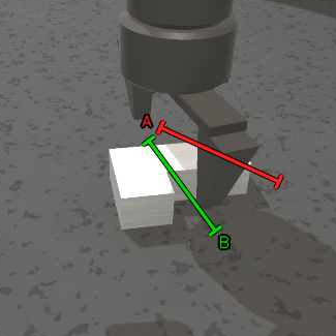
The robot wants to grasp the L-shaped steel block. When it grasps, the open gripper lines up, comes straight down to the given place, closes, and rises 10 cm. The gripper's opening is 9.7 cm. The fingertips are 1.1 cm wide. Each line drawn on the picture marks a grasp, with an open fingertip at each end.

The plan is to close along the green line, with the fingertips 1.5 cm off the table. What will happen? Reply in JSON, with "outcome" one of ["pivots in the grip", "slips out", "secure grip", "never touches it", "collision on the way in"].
{"outcome": "secure grip"}
